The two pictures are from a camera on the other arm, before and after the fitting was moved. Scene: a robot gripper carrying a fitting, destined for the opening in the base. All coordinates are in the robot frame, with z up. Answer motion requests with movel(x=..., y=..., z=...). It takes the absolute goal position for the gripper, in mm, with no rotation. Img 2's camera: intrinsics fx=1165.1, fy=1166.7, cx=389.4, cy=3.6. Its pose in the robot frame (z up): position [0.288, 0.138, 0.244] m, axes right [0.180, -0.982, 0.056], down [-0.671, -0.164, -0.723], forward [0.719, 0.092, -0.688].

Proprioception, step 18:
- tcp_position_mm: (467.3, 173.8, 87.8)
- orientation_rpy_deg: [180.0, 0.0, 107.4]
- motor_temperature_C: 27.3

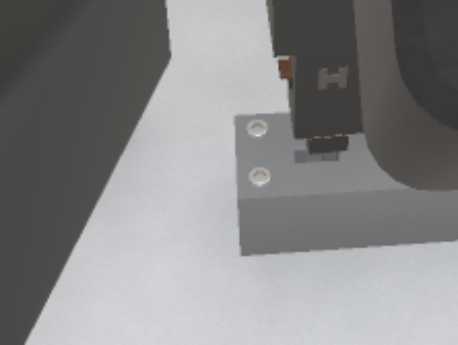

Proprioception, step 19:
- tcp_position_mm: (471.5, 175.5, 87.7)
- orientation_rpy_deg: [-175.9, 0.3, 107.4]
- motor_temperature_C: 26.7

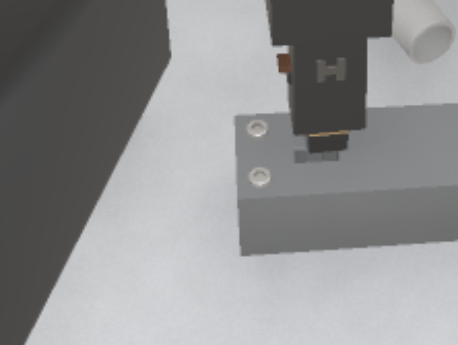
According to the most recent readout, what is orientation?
[-175.9, 0.3, 107.4]

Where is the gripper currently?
(471.5, 175.5, 87.7)

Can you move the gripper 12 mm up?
movel(x=471.5, y=175.5, z=99.7)

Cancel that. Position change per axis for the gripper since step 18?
(4.2, 1.7, -0.1)
